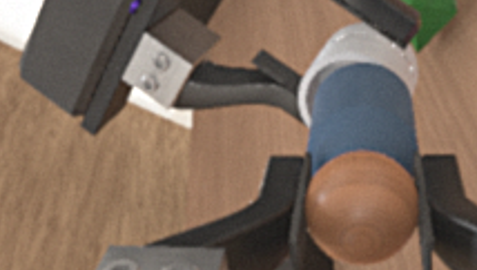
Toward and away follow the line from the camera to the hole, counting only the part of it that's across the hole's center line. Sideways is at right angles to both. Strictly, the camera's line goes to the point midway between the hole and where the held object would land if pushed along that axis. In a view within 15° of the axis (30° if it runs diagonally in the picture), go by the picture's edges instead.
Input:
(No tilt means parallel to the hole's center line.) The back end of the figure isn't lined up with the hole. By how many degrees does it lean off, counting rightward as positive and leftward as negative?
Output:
+10°

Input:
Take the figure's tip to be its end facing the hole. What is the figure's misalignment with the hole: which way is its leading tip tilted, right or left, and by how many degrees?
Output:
Left, 10 degrees

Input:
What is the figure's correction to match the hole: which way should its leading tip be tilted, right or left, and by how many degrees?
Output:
Right, 10 degrees

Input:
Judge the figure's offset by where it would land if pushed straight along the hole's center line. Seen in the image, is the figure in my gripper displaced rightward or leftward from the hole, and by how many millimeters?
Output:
Rightward, 2.8 mm

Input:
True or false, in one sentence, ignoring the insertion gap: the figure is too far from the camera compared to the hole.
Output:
False, it is not too far from the camera.

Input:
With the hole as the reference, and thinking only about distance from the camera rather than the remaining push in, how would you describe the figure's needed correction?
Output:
Further from the camera
